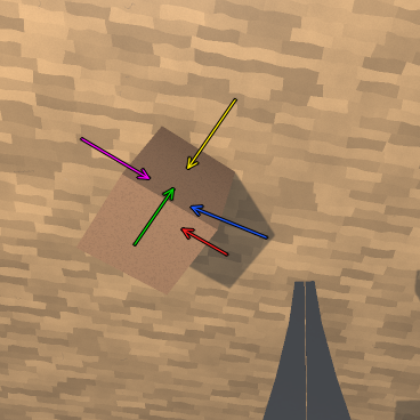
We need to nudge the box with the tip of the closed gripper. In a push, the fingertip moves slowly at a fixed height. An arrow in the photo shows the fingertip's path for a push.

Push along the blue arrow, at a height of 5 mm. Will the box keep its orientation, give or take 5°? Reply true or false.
false
